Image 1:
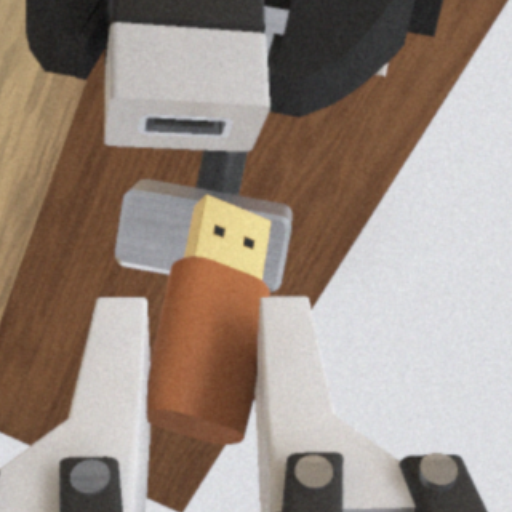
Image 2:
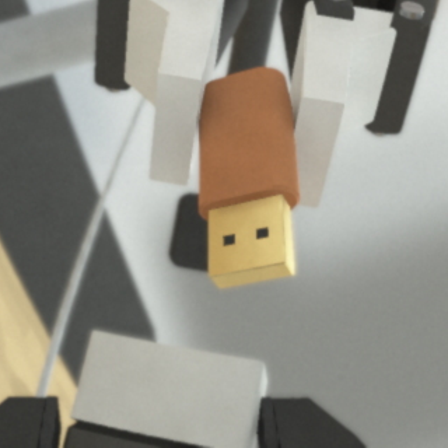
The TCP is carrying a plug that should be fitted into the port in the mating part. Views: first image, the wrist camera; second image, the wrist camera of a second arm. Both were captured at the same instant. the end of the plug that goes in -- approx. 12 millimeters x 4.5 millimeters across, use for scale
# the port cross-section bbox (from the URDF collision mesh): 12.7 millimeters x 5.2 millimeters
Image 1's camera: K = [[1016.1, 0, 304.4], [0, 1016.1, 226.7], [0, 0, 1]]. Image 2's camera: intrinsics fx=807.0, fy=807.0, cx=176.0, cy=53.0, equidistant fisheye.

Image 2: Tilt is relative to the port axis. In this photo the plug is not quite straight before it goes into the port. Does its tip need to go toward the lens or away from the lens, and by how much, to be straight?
Away from the lens, 11°
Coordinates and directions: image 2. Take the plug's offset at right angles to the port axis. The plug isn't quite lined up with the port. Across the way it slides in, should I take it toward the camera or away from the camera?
away
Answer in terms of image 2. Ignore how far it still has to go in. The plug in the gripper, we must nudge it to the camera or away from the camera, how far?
Away from the camera, 4.6 mm.
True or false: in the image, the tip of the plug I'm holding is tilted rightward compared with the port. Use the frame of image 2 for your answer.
True
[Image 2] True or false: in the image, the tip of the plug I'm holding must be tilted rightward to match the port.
False
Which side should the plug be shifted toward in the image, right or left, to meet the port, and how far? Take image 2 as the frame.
Left, 7.4 mm
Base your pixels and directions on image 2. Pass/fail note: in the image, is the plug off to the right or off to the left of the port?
Off to the right
